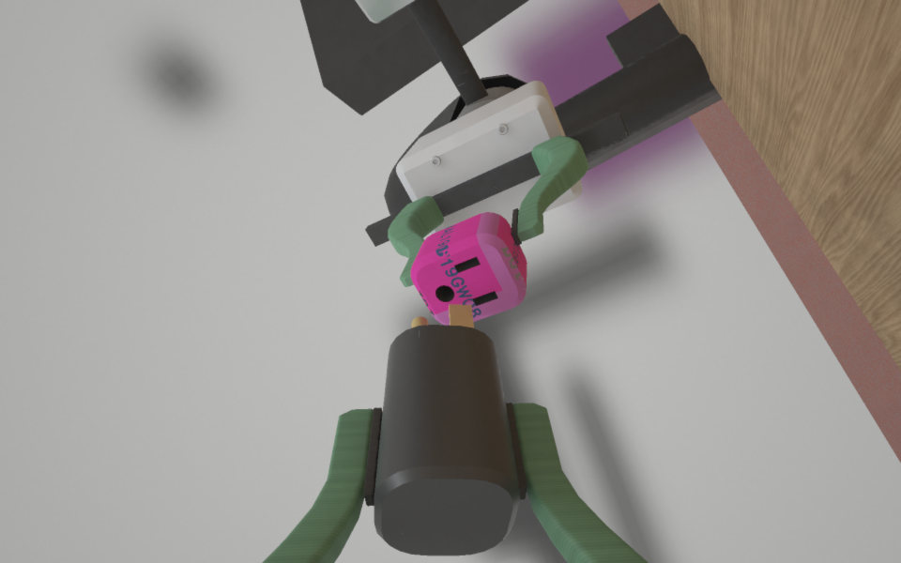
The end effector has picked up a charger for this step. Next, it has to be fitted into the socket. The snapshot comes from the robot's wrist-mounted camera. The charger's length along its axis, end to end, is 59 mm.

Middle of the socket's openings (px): [461, 287]
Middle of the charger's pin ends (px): [440, 322]
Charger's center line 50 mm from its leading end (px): [445, 476]
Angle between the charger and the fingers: 0 degrees
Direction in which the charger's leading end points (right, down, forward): [-0.04, -0.55, 0.83]
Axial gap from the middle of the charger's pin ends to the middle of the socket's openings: 13.9 mm
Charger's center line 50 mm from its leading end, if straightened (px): [399, 459]
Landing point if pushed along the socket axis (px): [447, 298]
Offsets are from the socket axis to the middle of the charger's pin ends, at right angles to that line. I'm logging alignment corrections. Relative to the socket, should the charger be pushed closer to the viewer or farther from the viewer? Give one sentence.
It should be pushed closer to the viewer.
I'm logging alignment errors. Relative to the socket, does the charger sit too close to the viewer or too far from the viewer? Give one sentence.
It sits too far from the viewer.
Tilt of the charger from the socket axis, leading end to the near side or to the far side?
Near side
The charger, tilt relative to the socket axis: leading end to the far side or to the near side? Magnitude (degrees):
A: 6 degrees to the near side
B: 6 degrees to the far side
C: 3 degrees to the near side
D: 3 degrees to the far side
C
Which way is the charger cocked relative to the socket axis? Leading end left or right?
Left
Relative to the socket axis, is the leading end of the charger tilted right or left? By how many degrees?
Left, 12 degrees
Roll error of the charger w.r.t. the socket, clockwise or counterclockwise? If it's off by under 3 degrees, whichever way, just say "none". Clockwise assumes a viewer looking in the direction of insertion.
Clockwise
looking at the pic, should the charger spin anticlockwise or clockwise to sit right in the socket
anticlockwise
